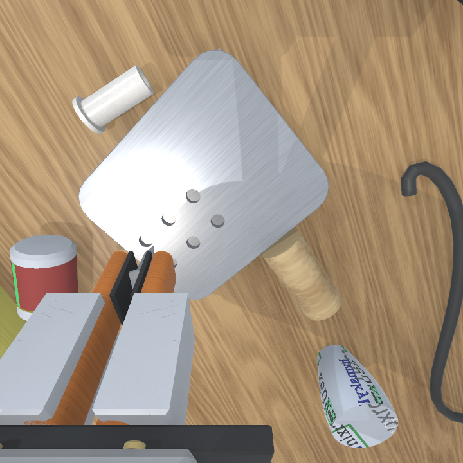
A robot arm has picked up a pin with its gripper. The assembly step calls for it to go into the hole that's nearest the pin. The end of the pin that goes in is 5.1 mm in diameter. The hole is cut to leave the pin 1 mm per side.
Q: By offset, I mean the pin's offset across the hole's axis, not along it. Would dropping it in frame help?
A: No

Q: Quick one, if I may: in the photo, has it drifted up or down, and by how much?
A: Down, 2.4 mm

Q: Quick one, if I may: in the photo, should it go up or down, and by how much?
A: Up, 2.4 mm

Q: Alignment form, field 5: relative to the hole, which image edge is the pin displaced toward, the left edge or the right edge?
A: Right edge

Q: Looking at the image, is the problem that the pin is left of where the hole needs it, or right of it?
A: It's right of it.
